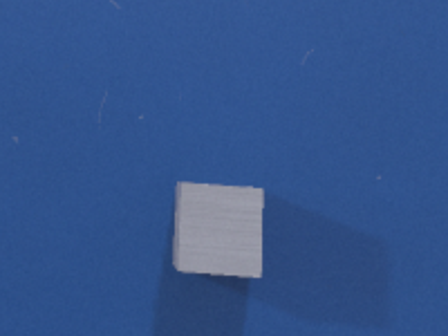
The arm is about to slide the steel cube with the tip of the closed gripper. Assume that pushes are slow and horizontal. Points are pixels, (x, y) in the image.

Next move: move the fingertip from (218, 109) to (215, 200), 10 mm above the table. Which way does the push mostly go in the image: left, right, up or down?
down

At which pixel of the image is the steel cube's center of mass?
(216, 227)

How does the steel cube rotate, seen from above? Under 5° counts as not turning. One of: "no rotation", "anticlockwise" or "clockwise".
no rotation
